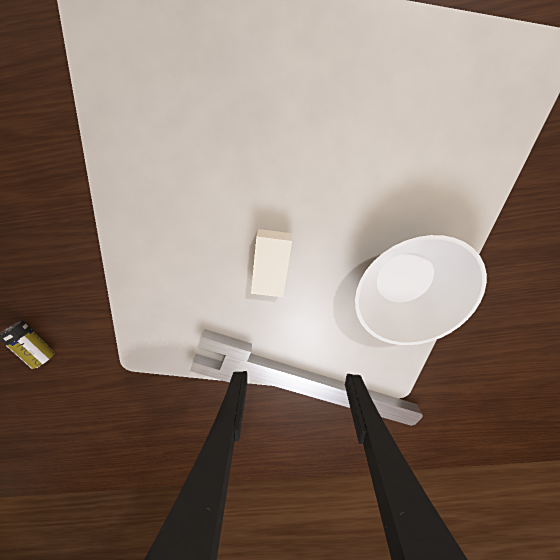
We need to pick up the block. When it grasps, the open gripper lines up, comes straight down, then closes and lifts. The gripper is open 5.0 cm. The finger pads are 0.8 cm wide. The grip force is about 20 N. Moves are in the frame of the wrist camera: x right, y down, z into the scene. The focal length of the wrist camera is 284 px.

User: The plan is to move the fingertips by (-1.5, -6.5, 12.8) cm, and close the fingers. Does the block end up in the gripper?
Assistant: Yes.
